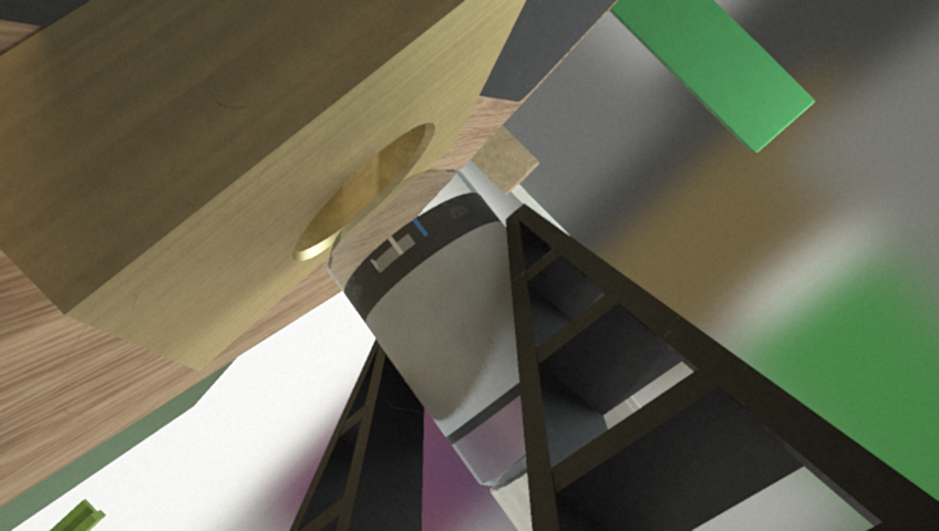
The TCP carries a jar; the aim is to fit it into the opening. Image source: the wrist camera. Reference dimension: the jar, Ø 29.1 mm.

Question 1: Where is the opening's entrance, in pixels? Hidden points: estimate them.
[366, 193]

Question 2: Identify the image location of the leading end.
[391, 216]

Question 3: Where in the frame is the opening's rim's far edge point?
[377, 204]

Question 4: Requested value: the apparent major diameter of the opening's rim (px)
181

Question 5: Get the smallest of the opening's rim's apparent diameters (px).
36

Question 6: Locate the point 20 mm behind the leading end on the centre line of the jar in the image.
[458, 306]

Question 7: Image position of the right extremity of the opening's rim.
[430, 131]

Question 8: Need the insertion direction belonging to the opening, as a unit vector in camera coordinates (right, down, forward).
[-0.70, -0.71, 0.02]

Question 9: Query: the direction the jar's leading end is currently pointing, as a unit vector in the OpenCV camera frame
[-0.60, -0.78, 0.18]

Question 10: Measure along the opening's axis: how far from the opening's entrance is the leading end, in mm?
6 mm

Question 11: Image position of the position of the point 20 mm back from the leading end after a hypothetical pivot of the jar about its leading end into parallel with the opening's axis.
[471, 296]

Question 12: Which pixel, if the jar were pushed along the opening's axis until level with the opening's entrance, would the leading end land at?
[368, 192]

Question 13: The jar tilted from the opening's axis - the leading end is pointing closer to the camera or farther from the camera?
farther

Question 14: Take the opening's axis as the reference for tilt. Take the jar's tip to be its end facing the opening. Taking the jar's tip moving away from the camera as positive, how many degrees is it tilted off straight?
10°

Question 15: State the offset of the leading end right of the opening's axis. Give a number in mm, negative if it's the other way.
0

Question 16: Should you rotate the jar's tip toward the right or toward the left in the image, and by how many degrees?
Toward the left, 7°
